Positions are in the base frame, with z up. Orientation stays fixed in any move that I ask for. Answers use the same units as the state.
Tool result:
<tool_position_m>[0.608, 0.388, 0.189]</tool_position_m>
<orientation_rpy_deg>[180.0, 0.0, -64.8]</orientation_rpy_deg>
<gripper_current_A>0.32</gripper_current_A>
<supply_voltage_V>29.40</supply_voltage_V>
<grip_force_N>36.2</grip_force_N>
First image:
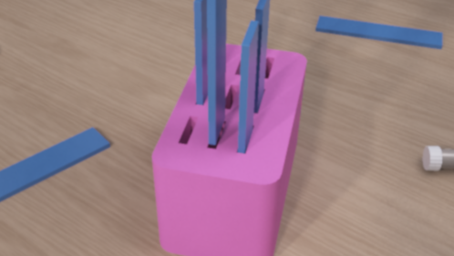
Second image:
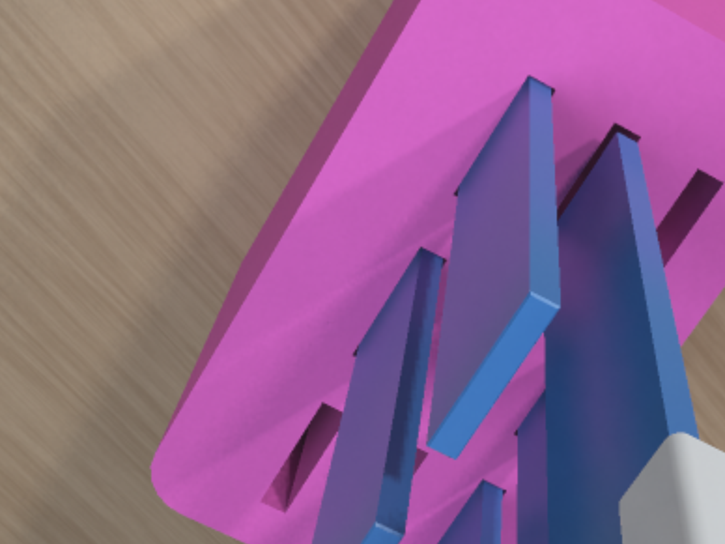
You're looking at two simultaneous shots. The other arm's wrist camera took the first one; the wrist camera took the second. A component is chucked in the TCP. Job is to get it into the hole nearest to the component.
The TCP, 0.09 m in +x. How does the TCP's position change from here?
[0.090, 0.000, 0.000]

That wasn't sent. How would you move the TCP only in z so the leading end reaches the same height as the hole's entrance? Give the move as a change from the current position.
[0.000, 0.000, -0.002]
